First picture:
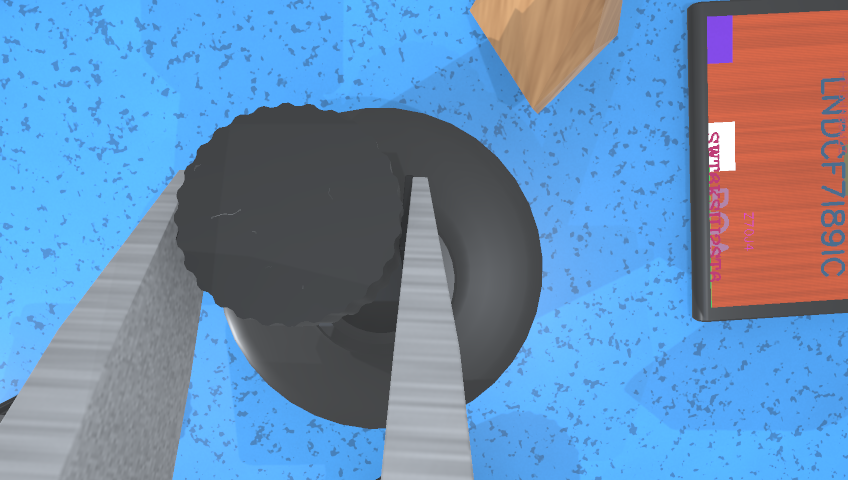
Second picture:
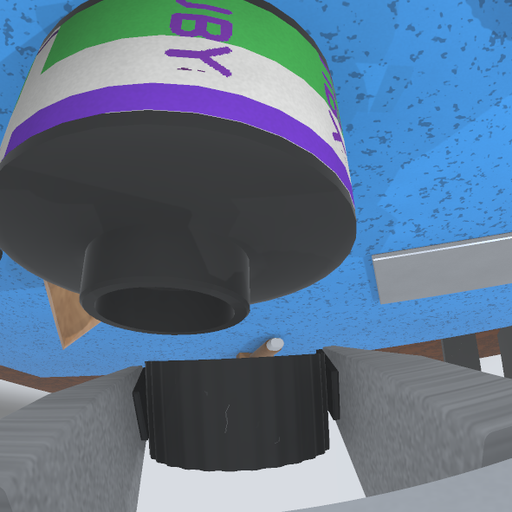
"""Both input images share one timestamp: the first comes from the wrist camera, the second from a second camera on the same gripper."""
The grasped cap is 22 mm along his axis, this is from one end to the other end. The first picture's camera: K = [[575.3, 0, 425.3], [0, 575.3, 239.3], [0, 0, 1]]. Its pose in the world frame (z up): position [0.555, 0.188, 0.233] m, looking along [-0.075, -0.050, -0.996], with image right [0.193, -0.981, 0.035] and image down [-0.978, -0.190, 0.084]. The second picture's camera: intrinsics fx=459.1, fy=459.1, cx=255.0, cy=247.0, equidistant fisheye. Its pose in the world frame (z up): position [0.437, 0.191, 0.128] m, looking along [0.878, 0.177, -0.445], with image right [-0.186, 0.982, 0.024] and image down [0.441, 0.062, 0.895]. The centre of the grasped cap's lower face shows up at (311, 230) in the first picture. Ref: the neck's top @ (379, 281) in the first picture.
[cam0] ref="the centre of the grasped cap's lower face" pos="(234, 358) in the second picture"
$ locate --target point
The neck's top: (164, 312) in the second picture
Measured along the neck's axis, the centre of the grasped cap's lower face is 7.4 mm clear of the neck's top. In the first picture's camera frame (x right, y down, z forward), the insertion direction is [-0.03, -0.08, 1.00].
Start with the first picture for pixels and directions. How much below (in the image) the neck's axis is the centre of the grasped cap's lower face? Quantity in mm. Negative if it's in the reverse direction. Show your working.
Leading end at (311, 230), neck at (379, 281)
Gap along the axis ≈ 7.4 mm
Pushed straight on, it lands at (316, 228)
Its miss has a component of 53.1 px toward the top of the picture
Scale that way ≈ 4.19 px/mm
Offset = 53.1 / 4.19 = 12.7 mm
Answer: -12.7

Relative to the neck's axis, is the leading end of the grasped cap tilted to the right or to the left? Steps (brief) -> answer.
Leading end at (311, 230)
20 mm back along its center line: (291, 213)
If it were straight, that would be at (293, 237)
The difference has a component of 3.0 px to the left
At about 5.34 px/mm, that's 3.0 / 5.34 = 0.6 mm
Its tail end leans asin(0.6 / 20) = 2° that way, so its leading end points to the right
Answer: Right

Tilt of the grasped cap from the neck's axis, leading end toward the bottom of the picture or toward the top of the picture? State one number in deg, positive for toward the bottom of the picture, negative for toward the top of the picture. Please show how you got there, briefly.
Leading end at (311, 230)
20 mm back along its center line: (291, 213)
If it were straight, that would be at (293, 237)
The difference has a component of 23.5 px toward the top of the picture
At about 5.29 px/mm, that's 23.5 / 5.29 = 4.4 mm
Its tail end leans asin(4.4 / 20) = 13° that way, so its leading end points toward the bottom of the picture
Answer: +13

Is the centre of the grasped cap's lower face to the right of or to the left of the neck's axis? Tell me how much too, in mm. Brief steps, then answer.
Leading end at (311, 230), neck at (379, 281)
Gap along the axis ≈ 7.4 mm
Pushed straight on, it lands at (316, 228)
Its miss has a component of 62.3 px to the left
Scale that way ≈ 4.23 px/mm
Offset = 62.3 / 4.23 = 14.7 mm
Answer: 14.7 mm left
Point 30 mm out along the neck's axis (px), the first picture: (371, 305)
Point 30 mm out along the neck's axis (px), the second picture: (160, 452)
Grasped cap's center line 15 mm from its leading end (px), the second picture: (238, 421)
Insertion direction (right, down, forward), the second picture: [-0.02, -0.90, 0.45]
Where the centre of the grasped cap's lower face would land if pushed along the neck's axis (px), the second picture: (234, 328)
